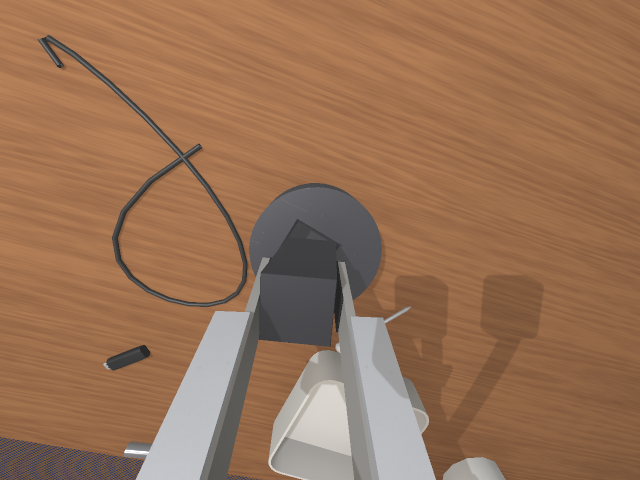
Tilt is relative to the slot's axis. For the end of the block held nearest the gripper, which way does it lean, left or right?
left

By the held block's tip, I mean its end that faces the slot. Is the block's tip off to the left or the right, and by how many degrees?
The right, 5°

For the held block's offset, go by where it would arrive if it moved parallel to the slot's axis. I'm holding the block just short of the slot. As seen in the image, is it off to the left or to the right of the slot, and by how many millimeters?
To the right, 3 mm

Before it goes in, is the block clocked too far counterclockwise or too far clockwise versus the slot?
counterclockwise

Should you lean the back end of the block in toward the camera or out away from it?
away

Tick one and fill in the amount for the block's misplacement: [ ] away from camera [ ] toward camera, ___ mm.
Away from camera, 3 mm

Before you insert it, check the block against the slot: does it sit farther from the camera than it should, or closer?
Farther

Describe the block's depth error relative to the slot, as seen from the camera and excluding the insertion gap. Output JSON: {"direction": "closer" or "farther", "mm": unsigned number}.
{"direction": "farther", "mm": 3}
